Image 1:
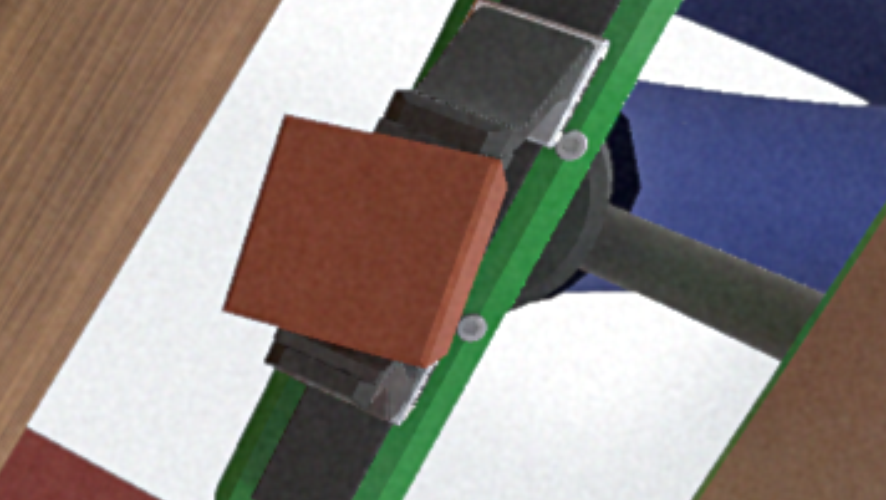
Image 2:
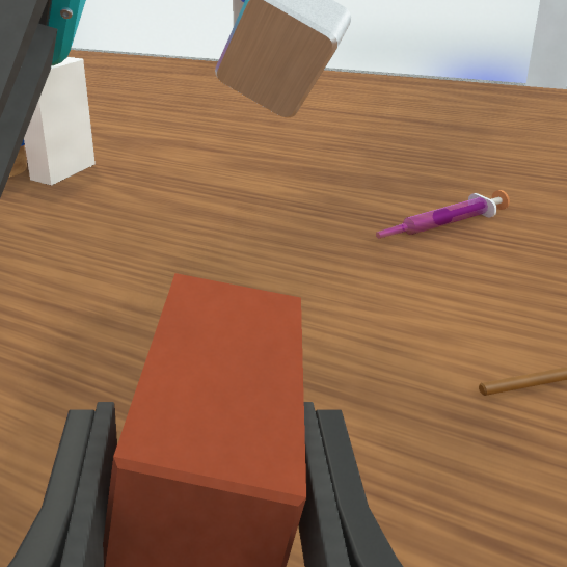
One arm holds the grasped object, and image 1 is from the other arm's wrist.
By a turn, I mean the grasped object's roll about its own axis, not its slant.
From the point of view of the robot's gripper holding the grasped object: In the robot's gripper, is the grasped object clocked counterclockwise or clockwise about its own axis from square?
clockwise
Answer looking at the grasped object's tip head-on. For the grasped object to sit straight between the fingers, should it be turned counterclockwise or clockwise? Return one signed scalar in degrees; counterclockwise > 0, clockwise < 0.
-9
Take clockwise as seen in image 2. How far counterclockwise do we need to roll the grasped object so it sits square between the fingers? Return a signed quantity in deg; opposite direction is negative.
+9
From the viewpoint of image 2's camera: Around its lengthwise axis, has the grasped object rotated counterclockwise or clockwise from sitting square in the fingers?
clockwise
